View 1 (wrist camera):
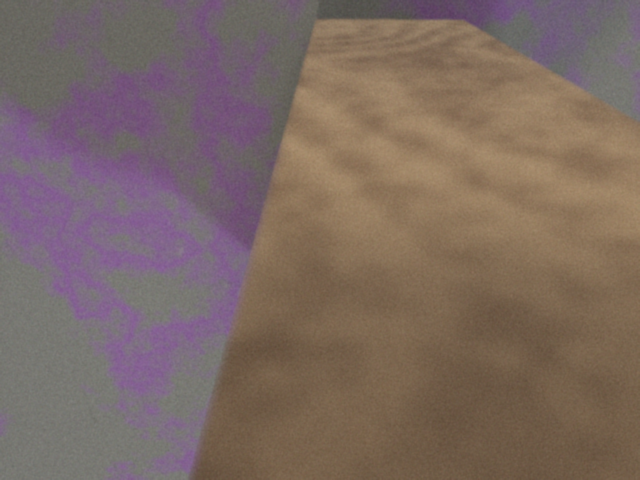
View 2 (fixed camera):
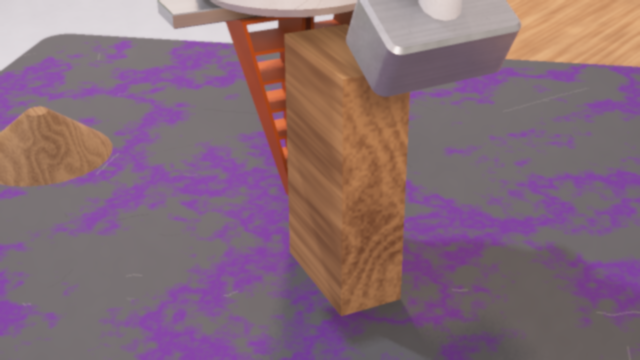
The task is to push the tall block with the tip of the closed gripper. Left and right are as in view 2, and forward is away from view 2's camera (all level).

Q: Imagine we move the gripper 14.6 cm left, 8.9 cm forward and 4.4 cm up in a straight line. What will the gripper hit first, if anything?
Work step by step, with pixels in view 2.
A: Path of the gripper's tip: (298, 196) to (21, 41)
Height above the table: 1.4 cm to 5.8 cm
Nothing is in the way.
Answer: Nothing
